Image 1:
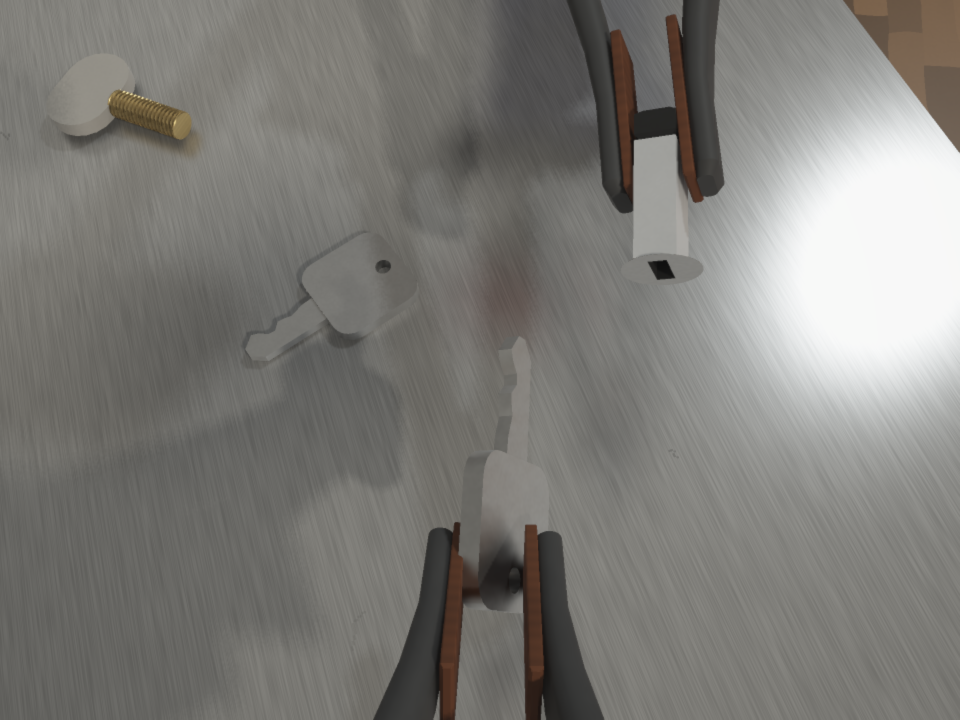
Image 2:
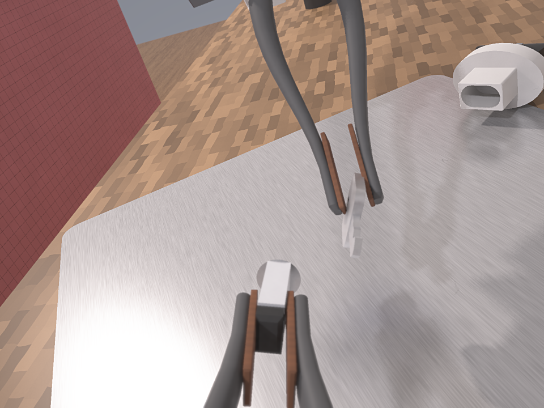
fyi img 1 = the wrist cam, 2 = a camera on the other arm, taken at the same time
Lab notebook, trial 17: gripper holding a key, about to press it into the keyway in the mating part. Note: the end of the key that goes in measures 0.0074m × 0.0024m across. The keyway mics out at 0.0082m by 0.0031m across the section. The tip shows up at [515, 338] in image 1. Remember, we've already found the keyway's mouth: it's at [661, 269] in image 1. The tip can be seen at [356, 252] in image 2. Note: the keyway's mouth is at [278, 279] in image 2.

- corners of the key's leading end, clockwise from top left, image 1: [506, 337], [519, 335], [525, 339], [512, 341]
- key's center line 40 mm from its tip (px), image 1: [504, 585]
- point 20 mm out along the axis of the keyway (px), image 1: [662, 386]
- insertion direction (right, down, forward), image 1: [0.05, -0.96, 0.28]
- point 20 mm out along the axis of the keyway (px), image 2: [284, 247]
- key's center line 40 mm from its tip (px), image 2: [352, 201]
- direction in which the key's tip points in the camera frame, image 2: [-0.11, 0.40, -0.91]
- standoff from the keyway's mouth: 12 mm
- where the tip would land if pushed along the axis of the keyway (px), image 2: [358, 272]
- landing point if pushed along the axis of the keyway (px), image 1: [518, 272]

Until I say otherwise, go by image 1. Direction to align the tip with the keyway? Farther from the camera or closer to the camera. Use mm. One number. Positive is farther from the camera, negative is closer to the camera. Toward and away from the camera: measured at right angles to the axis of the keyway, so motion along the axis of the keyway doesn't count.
-2

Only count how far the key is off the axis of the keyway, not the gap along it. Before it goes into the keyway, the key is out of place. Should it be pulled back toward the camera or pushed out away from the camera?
Pulled back

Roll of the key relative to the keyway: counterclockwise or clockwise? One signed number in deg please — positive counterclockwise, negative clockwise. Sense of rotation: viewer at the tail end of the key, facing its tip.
7

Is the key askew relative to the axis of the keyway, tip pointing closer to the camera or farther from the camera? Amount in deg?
0°

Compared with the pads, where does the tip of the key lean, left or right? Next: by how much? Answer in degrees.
right, 1°

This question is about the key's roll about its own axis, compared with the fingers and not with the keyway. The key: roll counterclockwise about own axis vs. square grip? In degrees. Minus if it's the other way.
28

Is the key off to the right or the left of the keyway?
It's off to the left.

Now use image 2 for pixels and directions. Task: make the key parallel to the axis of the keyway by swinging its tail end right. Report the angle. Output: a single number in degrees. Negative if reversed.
0
